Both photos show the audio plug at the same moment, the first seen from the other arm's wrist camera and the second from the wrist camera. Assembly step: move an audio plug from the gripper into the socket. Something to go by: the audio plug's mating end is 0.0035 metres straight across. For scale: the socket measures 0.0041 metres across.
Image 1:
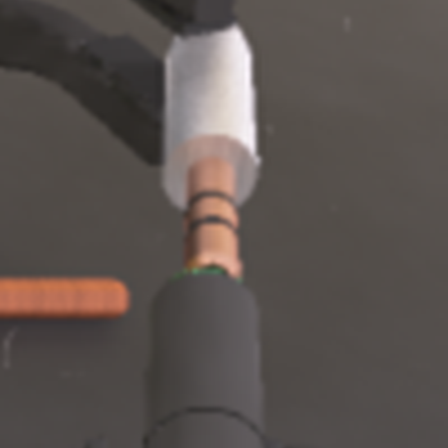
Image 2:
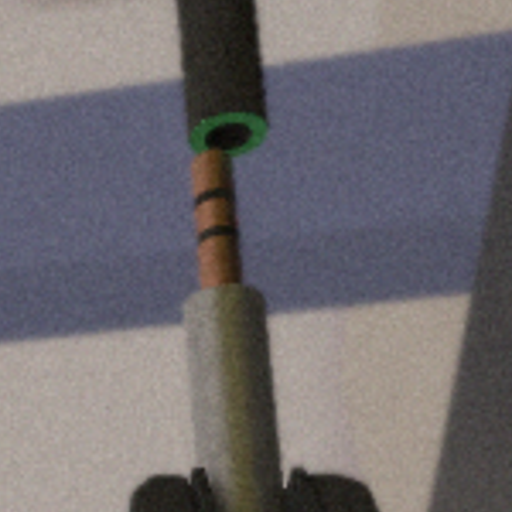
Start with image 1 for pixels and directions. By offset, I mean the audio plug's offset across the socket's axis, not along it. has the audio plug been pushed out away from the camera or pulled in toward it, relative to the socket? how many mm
pulled in toward the camera, 1.4 mm

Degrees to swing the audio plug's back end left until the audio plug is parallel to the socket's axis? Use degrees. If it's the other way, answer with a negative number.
0

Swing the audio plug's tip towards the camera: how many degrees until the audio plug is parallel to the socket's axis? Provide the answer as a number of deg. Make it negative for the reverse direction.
0

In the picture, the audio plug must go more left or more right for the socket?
More left

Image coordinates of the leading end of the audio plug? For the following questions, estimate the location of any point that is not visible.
(211, 278)

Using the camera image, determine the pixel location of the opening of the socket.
(202, 312)

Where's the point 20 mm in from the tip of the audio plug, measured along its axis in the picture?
(209, 136)

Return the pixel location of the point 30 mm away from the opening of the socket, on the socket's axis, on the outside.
(200, 104)

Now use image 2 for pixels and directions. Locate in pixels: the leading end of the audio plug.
(211, 156)

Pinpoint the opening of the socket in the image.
(228, 136)

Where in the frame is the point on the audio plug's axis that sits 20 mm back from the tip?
(229, 370)

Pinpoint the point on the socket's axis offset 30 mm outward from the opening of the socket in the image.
(258, 463)

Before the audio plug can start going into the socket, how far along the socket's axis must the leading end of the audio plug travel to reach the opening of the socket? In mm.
1.8 mm

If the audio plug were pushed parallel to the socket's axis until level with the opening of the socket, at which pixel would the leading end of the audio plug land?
(209, 139)

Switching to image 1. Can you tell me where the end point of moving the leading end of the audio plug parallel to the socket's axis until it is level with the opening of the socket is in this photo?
(212, 293)

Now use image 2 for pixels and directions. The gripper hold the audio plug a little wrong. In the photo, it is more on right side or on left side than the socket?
Left side

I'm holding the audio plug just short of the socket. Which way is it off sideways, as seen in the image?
Left.
